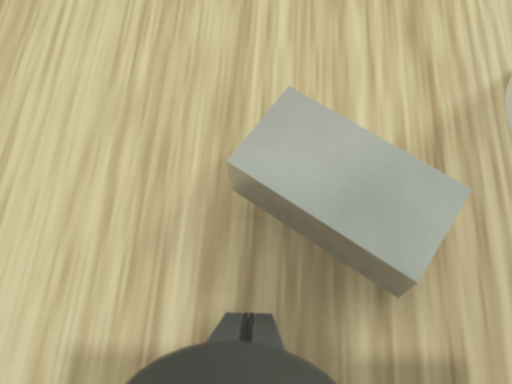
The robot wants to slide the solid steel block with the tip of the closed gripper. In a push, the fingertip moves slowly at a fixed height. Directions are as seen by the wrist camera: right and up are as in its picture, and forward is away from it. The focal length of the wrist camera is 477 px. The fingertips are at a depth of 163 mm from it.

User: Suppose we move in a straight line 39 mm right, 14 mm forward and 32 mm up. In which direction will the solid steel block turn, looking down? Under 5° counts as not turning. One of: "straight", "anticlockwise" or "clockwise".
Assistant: anticlockwise

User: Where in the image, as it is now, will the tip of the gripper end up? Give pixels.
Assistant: [353, 225]

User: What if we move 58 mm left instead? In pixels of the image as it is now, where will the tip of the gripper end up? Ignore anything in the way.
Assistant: [80, 322]

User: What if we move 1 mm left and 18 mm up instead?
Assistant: [245, 271]

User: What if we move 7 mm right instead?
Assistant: [269, 322]
